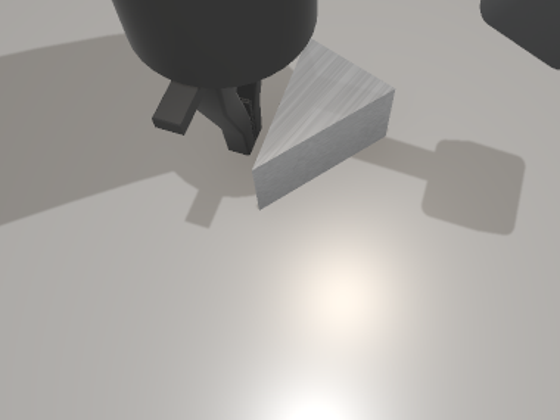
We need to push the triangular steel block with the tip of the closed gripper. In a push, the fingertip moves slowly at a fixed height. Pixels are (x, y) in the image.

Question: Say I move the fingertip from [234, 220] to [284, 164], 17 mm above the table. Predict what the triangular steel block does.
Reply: It slides along with almost no turn.
